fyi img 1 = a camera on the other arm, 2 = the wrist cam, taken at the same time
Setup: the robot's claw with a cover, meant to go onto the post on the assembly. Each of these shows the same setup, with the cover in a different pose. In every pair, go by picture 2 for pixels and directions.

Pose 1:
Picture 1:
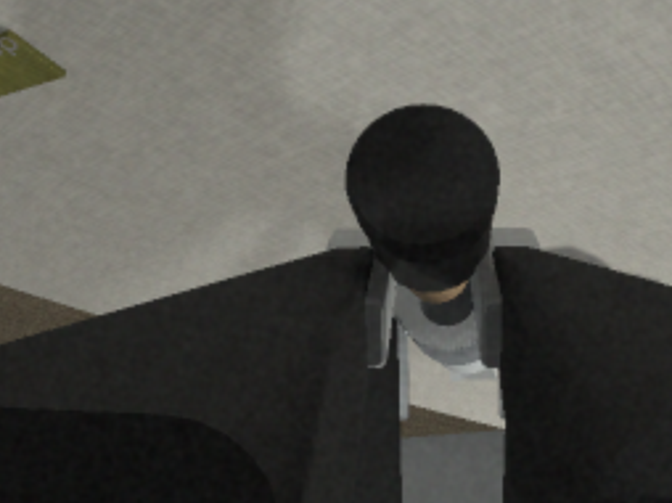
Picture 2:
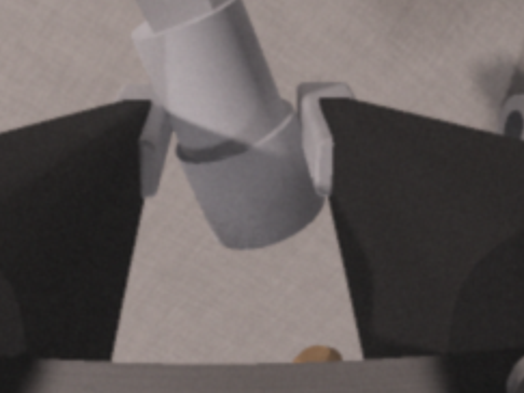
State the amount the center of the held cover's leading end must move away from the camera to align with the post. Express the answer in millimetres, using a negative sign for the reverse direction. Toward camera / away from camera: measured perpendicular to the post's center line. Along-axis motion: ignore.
-1

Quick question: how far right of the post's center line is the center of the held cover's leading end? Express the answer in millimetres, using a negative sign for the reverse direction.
-1

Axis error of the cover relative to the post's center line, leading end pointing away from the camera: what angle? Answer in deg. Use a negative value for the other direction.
4

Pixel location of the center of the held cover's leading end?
[269, 213]

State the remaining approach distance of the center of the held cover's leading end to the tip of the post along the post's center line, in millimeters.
30 mm

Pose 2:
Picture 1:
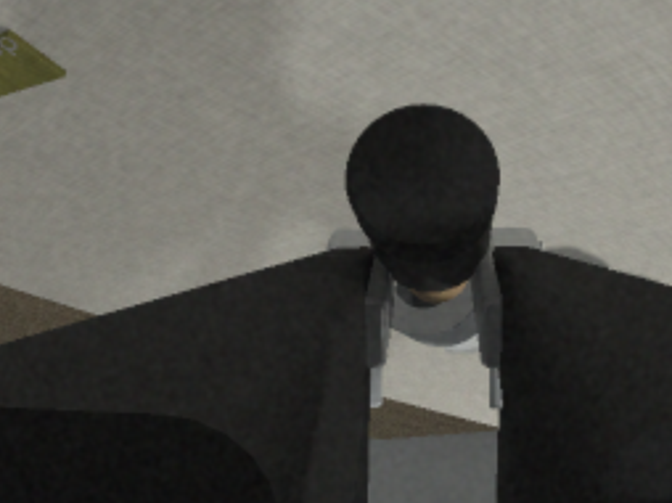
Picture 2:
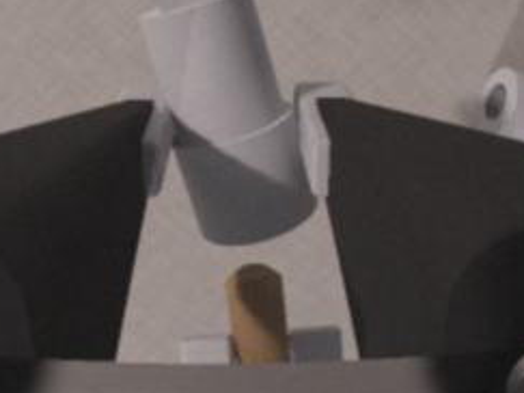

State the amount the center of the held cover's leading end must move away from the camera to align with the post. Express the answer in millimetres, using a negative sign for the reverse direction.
-1

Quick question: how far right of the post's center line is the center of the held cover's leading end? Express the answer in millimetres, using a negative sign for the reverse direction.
2

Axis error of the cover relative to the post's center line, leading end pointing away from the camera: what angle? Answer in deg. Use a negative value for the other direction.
-1

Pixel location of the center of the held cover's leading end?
[259, 216]

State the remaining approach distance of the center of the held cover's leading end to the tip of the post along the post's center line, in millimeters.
9 mm

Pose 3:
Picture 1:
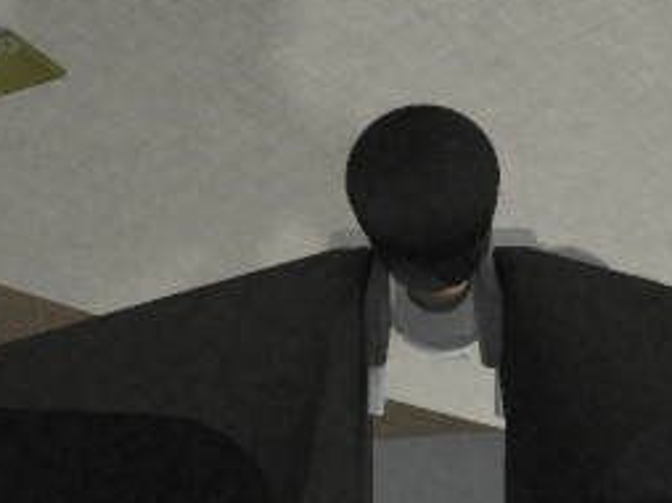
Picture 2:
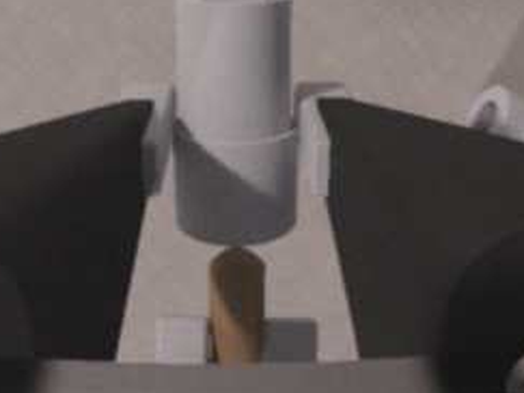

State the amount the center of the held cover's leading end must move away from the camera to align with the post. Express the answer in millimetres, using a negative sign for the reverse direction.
0

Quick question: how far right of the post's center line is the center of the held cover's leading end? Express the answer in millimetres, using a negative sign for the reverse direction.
0

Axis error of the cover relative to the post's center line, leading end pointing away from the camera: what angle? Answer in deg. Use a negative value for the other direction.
0

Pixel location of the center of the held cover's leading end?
[236, 220]

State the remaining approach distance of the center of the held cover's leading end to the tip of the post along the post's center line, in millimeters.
7 mm

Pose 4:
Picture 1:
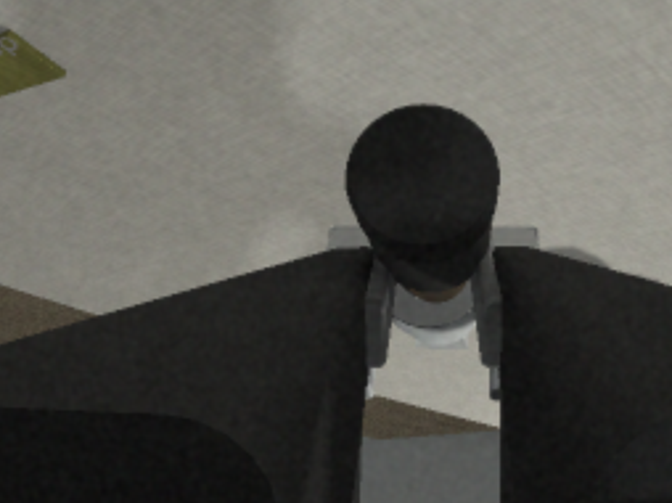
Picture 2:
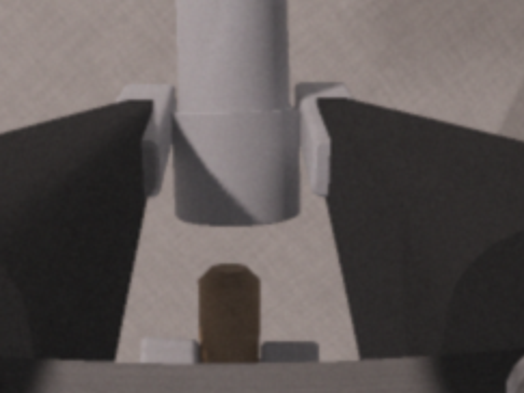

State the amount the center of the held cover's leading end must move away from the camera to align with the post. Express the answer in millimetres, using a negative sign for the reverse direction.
-3

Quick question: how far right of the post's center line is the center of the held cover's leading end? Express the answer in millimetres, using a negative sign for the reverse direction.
1

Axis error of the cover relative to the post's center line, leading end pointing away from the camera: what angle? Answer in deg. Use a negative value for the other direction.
0

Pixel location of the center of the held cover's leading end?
[237, 214]

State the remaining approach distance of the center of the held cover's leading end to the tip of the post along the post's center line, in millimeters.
8 mm

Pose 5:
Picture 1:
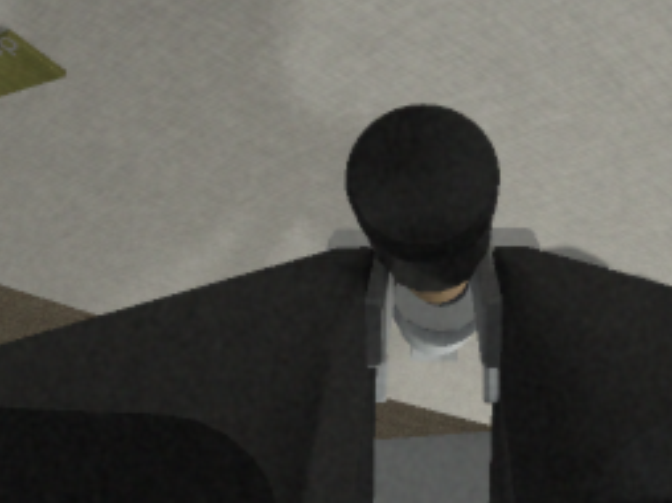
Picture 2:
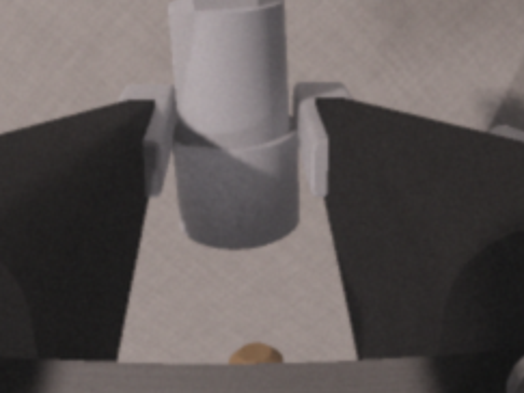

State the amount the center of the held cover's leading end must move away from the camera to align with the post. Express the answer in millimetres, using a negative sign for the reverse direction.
-4

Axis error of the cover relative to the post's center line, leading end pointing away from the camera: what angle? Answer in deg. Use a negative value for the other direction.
3

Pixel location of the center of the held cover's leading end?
[239, 220]

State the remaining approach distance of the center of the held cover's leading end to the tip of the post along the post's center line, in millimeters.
25 mm
